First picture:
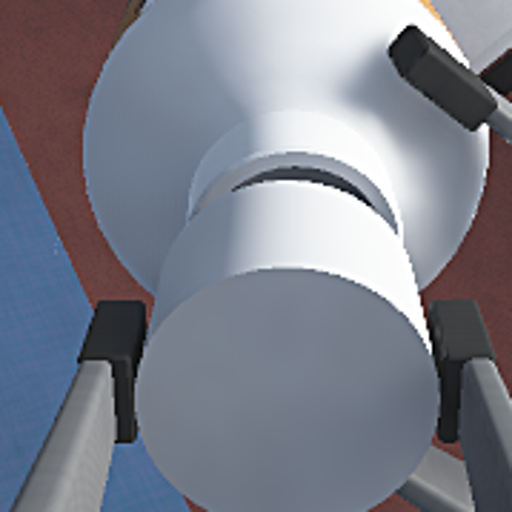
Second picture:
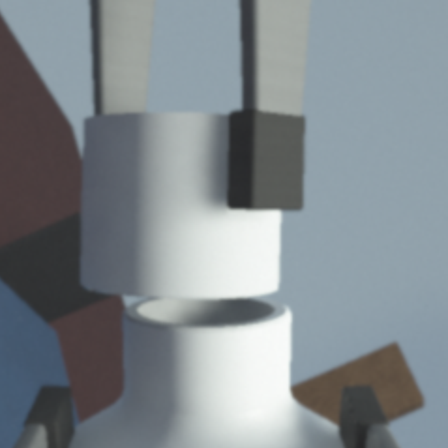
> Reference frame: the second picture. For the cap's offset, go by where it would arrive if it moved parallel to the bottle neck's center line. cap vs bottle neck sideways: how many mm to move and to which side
5.2 mm, right
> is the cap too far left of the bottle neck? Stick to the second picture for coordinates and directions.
yes
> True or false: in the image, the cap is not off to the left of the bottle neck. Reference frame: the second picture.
False
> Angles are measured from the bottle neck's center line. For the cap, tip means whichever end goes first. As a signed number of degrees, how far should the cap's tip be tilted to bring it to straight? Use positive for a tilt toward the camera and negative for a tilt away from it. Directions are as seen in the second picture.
-4°
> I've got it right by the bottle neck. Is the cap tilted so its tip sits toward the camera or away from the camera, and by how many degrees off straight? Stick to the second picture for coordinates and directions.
Tip toward the camera, 4°
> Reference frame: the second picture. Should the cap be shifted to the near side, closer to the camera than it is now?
No
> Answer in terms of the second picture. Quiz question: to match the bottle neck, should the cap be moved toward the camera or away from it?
Away from it
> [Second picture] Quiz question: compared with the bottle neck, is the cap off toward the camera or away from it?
Toward it
